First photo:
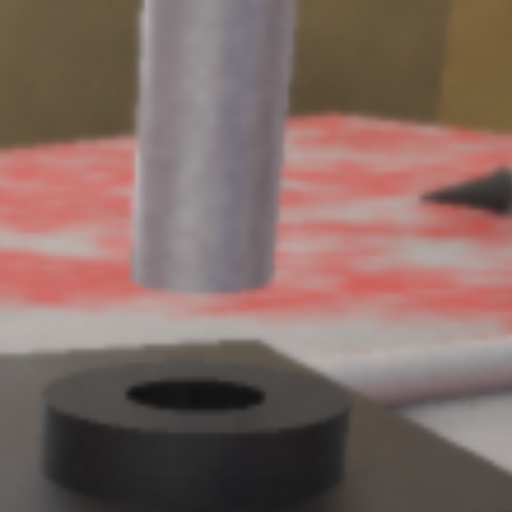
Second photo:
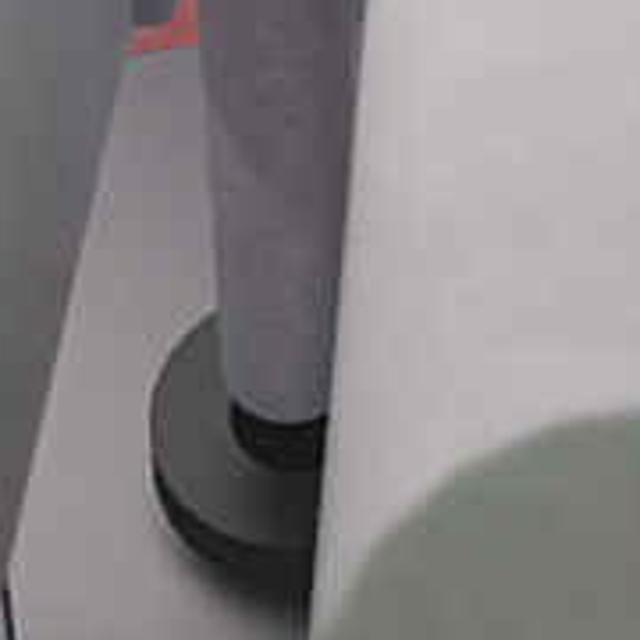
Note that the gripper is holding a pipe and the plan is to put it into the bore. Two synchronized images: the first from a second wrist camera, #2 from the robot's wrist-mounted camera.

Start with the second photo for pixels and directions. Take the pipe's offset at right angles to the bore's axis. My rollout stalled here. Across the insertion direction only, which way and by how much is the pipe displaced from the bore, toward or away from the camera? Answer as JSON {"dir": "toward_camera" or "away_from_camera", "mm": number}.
{"dir": "toward_camera", "mm": 0.9}
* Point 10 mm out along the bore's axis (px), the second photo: (294, 313)
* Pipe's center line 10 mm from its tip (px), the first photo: (214, 84)
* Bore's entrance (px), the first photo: (195, 395)
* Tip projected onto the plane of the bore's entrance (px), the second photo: (293, 426)
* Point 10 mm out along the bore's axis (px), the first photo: (207, 212)
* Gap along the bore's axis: 6.6 mm

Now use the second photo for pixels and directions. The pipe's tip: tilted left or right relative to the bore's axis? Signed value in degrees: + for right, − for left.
0
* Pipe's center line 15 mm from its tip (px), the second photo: (283, 203)
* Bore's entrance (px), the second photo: (298, 412)
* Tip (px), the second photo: (290, 361)
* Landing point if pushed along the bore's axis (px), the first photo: (193, 399)
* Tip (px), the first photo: (201, 280)
